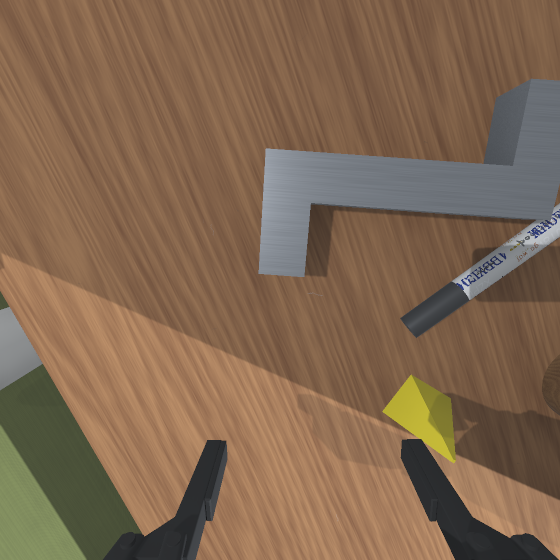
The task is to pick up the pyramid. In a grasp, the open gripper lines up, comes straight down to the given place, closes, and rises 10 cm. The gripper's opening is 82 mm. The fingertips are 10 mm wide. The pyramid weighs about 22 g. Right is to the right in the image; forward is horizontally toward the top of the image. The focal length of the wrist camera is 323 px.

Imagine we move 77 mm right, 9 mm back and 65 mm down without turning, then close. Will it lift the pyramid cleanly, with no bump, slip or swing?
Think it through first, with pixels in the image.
Open fingertips: (358, 392) and (482, 391)
Their height above the table: 16 mm
Way in: clear.
The fingers overlap it by 6 mm from their tips.
They meet a corner or a slope.
That's too steep for friction to hold.
Answer: No
